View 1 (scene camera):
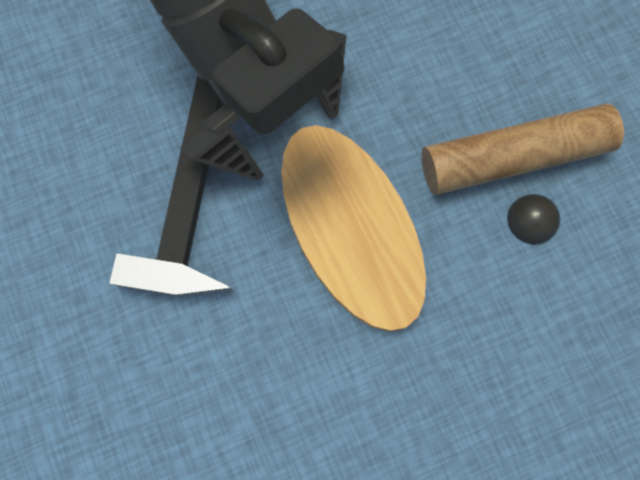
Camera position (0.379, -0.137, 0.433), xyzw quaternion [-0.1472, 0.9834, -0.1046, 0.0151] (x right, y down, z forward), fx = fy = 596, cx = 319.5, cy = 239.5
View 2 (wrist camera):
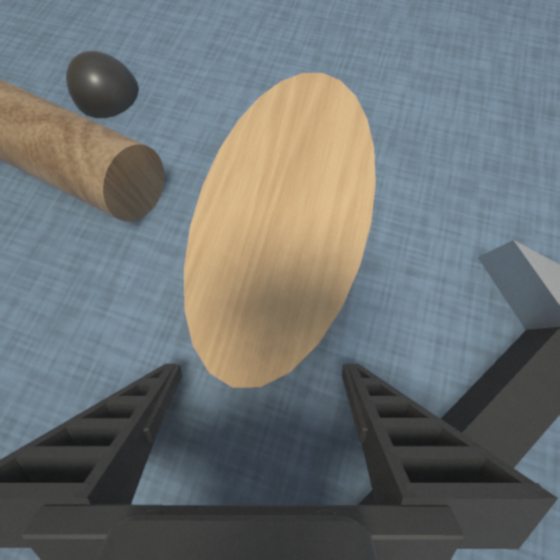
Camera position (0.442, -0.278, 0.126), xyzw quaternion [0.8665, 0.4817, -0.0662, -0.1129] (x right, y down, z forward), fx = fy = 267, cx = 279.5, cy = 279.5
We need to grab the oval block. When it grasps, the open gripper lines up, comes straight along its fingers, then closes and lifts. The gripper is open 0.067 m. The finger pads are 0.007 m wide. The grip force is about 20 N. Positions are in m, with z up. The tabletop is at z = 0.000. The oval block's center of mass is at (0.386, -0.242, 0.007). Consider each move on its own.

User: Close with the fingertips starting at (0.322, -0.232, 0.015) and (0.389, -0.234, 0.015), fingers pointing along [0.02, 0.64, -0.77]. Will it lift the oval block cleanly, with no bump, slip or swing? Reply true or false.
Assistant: false

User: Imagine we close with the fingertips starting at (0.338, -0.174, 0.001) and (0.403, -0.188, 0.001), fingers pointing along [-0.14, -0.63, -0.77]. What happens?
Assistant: A finger hits the table on the way in.
